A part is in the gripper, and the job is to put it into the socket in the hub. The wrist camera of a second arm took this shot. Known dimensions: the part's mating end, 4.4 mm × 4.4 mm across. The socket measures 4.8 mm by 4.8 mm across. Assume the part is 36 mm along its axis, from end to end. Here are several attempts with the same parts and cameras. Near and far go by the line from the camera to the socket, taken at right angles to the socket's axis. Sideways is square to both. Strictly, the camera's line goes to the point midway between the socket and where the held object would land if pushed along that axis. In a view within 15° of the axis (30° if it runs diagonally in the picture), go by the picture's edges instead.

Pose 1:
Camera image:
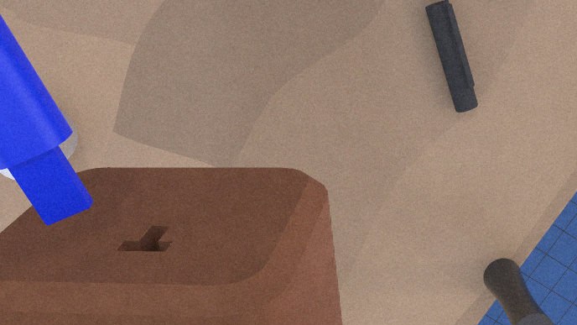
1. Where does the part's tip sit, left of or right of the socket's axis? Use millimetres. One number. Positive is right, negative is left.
-6

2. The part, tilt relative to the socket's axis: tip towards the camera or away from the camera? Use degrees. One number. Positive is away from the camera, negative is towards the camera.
-10

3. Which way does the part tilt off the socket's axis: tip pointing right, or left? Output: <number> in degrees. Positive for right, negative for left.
15

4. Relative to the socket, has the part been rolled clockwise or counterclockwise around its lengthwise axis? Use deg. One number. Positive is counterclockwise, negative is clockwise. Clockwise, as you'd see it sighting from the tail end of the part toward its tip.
16

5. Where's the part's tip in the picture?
(74, 208)

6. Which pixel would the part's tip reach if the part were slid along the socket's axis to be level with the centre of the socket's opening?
(84, 241)

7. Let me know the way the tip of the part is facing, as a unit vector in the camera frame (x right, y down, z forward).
[0.36, 0.83, 0.43]

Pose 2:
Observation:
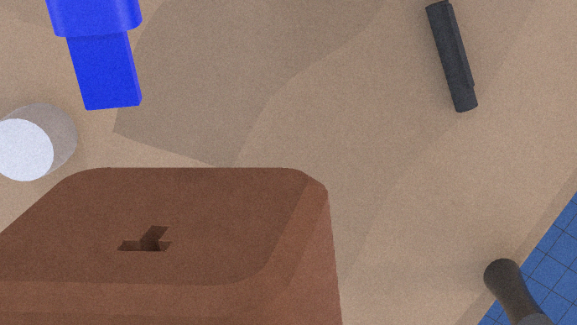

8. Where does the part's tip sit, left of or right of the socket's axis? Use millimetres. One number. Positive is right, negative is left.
0

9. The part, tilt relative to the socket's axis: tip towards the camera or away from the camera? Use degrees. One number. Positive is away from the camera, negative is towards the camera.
0

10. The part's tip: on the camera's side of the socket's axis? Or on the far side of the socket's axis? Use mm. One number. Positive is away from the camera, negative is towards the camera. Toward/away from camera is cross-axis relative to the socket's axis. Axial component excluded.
-1

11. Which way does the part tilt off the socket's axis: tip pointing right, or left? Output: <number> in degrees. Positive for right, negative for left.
0

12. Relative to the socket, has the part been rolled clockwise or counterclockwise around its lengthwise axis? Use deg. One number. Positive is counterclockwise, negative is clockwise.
15

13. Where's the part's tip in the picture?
(118, 99)

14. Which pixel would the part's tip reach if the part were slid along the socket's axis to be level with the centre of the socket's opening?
(153, 243)

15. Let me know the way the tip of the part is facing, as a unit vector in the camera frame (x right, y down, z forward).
[0.05, 0.87, 0.49]

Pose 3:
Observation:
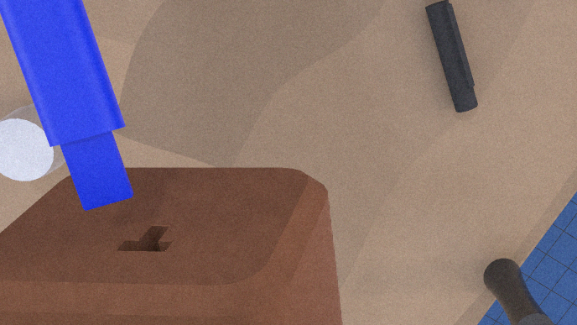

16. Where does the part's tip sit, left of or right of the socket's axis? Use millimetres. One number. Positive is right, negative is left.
-3

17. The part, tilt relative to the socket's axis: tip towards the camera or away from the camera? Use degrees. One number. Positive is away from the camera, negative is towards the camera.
-18

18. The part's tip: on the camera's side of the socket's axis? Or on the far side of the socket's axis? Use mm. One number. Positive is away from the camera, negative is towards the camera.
1

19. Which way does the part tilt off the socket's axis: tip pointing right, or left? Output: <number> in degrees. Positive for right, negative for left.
5

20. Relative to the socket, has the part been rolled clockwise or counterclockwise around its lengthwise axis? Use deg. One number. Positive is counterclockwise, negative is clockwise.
22

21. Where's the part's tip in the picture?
(112, 200)

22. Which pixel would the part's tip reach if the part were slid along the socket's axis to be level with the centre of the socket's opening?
(122, 237)

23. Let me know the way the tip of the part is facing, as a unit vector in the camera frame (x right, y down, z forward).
[0.25, 0.94, 0.24]

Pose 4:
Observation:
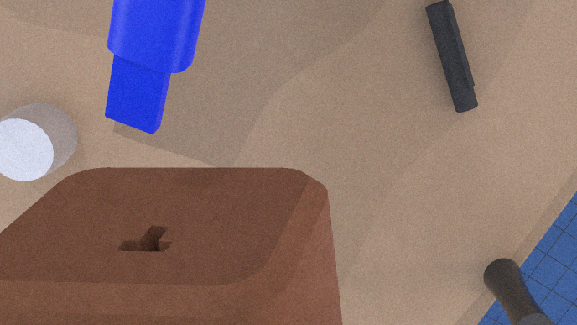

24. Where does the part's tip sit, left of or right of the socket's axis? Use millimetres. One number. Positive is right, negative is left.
2

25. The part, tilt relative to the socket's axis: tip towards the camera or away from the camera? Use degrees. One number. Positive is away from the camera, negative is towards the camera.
13

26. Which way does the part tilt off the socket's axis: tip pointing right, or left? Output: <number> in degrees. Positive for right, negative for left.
-20

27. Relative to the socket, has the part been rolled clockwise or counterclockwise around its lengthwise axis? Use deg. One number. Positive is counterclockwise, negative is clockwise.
0

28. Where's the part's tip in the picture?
(139, 116)

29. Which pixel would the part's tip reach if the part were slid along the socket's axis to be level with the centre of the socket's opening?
(167, 234)

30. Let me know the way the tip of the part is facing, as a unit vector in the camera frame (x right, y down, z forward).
[-0.34, 0.78, 0.52]

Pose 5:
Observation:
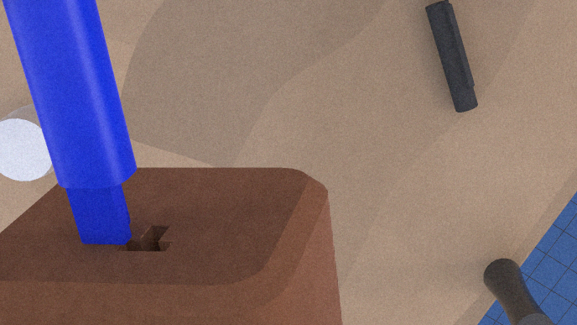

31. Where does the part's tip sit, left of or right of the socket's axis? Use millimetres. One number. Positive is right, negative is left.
-3

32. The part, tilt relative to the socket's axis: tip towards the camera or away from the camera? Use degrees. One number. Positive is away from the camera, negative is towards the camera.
0

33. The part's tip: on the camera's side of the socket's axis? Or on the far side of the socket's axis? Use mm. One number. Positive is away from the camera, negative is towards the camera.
2

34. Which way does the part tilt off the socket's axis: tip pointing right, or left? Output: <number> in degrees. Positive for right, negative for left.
0

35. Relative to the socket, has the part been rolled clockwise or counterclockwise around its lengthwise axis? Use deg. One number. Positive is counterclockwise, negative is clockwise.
-1

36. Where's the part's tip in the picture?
(114, 233)

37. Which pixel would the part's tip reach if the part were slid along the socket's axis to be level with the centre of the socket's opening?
(114, 234)

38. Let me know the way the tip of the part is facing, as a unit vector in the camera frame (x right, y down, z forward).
[0.05, 0.87, 0.49]

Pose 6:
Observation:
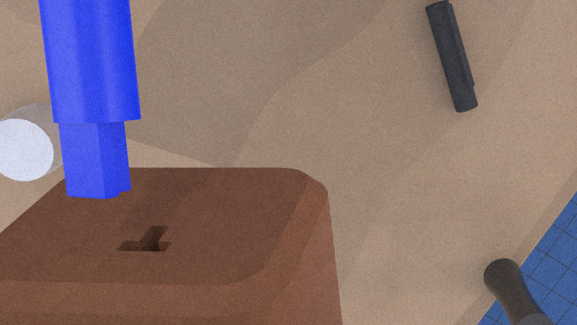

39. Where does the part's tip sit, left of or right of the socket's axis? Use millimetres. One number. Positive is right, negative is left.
-3

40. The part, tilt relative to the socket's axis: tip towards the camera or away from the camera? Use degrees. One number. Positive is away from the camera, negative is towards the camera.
-15

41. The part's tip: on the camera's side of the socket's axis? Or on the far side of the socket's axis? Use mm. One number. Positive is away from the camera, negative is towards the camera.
-4

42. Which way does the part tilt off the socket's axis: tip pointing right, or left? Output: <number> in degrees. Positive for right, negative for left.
-8

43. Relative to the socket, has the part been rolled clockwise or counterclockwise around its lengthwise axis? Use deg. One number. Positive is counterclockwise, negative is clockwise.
-18

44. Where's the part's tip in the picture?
(106, 193)

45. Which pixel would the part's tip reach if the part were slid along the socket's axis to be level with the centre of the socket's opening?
(125, 264)

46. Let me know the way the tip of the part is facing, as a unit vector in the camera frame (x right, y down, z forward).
[0.03, 0.98, 0.21]

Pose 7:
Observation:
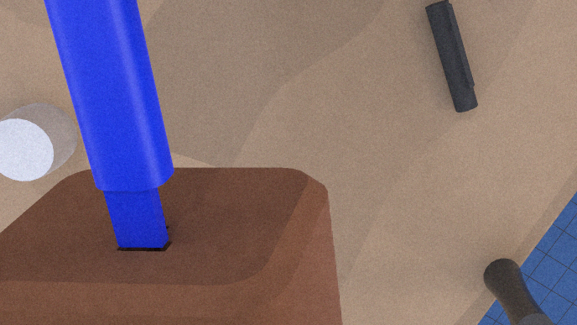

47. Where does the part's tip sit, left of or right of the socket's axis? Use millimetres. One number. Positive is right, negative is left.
0

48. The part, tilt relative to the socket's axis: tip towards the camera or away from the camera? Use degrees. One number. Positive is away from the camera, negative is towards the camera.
0

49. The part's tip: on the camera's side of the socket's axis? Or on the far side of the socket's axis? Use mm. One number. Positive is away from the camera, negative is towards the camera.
0

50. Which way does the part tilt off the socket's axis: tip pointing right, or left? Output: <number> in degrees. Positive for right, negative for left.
0

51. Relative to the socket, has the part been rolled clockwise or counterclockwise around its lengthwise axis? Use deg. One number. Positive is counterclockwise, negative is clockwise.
0

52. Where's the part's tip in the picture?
(150, 236)

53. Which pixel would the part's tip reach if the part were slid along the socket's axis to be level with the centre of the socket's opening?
(150, 237)

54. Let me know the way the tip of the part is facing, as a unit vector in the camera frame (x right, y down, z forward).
[0.05, 0.87, 0.49]

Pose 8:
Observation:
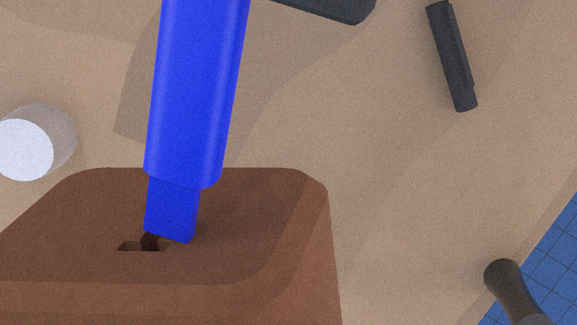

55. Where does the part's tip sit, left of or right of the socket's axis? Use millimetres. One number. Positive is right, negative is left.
2

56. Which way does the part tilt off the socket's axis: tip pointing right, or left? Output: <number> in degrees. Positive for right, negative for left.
-17

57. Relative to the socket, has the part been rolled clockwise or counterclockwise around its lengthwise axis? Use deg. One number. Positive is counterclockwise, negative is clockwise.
-2

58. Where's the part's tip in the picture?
(174, 227)

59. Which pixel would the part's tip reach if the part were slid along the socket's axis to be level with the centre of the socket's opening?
(176, 234)

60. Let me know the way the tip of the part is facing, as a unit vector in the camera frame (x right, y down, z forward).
[-0.26, 0.84, 0.47]
